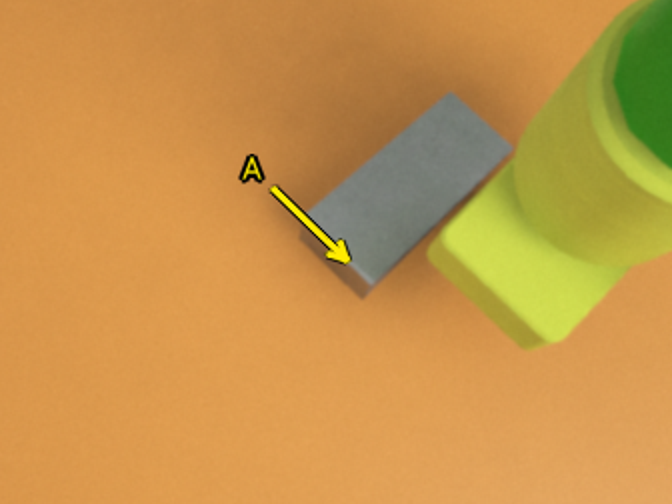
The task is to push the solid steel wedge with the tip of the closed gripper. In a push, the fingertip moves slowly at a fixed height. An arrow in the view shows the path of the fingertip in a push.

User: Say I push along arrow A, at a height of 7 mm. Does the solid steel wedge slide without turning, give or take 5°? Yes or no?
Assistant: No
